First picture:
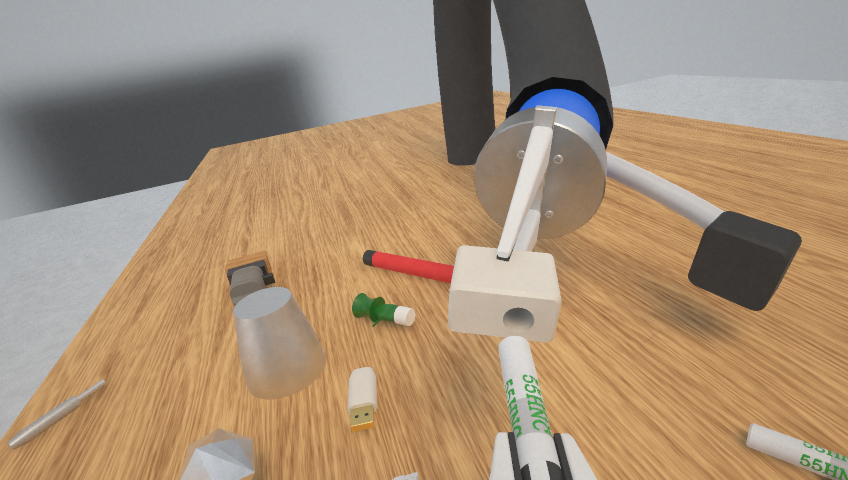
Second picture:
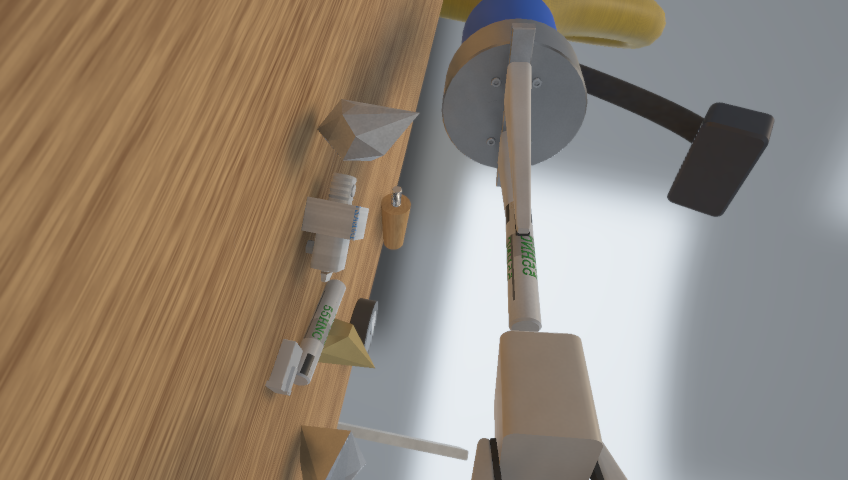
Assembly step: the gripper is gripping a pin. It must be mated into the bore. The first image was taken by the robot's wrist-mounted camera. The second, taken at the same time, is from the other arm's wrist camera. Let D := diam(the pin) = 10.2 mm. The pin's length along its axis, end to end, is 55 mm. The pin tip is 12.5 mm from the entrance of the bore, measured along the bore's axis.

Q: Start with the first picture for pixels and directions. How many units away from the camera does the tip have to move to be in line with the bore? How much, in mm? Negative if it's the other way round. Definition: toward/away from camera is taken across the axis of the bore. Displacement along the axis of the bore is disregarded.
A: -1
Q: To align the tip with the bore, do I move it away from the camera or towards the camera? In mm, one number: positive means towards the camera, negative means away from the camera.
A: 1
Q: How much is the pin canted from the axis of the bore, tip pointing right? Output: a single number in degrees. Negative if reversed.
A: -7
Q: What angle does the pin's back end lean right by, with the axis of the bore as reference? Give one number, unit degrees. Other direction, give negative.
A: 7
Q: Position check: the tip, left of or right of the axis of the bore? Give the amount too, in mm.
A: 2 mm left
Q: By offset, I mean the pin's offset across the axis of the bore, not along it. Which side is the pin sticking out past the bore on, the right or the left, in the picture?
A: left
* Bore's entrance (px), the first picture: (518,320)
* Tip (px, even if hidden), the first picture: (513,346)
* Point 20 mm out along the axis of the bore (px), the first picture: (520,360)
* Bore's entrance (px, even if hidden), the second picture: (532,359)
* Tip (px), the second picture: (525,328)
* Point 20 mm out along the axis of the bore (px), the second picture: (527,306)
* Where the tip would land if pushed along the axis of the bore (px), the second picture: (528,362)
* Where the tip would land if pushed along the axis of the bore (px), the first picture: (513,321)
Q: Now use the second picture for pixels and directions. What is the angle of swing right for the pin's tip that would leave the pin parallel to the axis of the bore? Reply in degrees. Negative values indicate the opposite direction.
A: 1
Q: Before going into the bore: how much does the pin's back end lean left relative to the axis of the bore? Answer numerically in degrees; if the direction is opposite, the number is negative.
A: -1
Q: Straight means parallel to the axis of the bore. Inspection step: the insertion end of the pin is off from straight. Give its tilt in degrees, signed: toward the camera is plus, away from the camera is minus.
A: -7°
